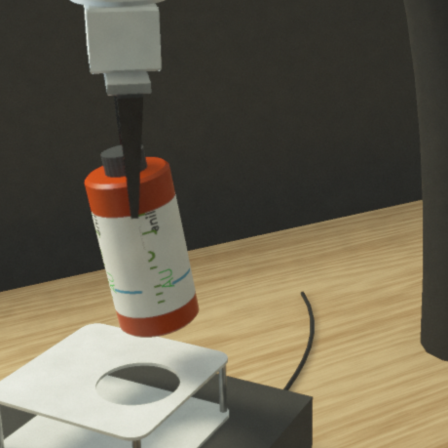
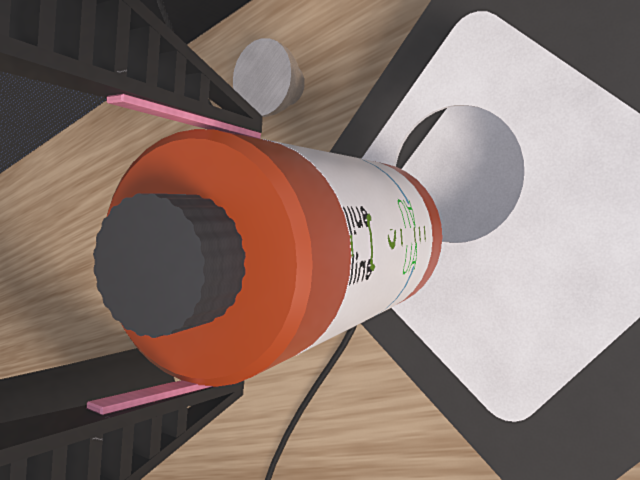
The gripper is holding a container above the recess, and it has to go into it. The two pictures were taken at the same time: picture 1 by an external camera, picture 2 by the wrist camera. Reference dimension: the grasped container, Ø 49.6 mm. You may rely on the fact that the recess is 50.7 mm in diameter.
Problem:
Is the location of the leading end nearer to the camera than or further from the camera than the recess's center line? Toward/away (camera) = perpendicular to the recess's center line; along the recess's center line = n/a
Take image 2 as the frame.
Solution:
Further

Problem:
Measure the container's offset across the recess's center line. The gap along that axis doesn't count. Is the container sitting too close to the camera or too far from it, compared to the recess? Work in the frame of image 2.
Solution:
Too far

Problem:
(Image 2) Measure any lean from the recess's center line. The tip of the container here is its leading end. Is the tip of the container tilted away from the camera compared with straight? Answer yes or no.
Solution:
yes
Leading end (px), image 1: (160, 318)
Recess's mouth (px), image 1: (138, 382)
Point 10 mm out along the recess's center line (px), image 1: (137, 368)
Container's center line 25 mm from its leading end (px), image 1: (151, 282)
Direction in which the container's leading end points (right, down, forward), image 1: [0.15, 0.92, 0.36]
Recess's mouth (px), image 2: (453, 174)
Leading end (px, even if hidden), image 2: (372, 235)
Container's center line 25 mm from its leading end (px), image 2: (343, 239)
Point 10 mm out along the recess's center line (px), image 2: (443, 173)
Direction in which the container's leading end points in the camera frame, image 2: [0.43, -0.05, 0.90]
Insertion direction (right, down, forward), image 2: [0.57, -0.05, 0.82]
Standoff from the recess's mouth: 30.1 mm
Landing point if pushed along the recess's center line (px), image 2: (410, 232)
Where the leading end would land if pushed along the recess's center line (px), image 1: (162, 362)
